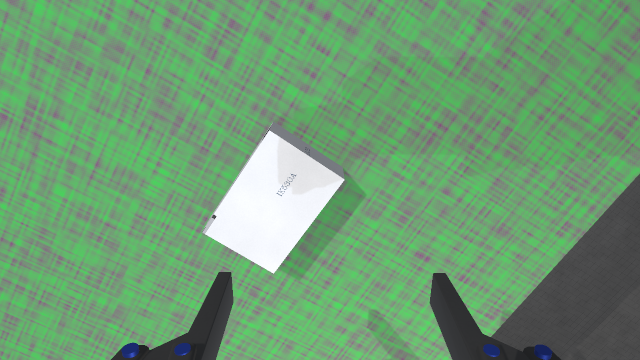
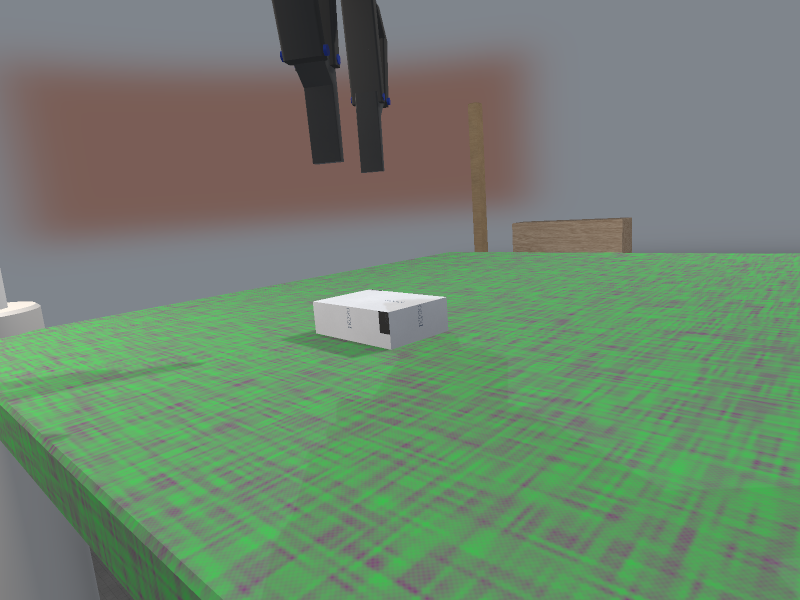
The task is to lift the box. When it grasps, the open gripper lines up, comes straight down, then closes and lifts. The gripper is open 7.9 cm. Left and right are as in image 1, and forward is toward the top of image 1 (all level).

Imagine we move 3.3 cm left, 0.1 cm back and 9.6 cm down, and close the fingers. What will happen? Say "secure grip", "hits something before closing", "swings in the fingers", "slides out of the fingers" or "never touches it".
secure grip
